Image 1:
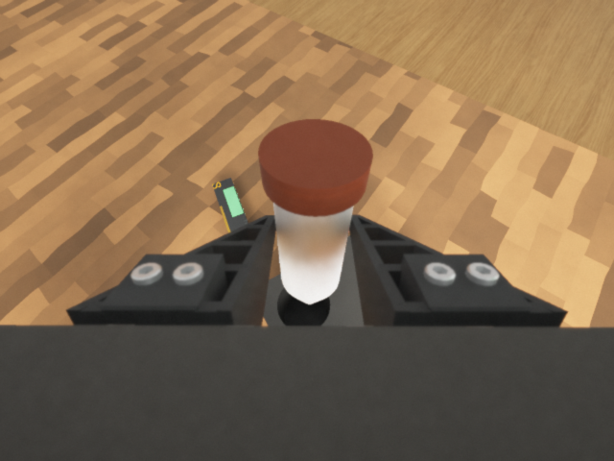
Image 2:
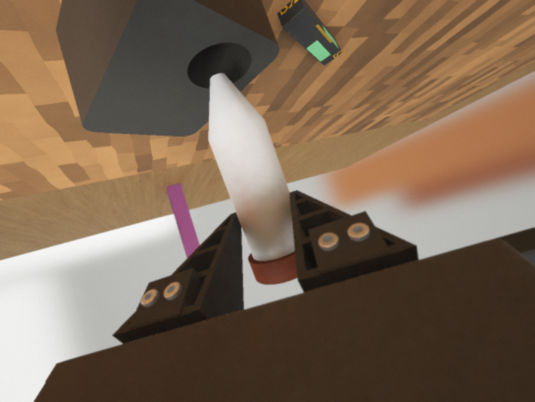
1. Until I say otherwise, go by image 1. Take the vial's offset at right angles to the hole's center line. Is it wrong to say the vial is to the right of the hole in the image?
No
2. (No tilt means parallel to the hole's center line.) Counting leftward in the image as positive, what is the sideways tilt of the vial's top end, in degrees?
-1.8°
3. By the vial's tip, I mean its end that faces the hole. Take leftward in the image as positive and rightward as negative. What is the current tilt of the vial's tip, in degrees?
1.8°
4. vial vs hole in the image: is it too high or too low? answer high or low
high
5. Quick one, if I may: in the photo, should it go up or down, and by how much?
Down, 3 mm
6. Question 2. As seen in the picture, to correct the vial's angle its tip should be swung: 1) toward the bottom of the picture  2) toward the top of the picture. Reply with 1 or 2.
2
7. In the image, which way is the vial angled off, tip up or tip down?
Tip down
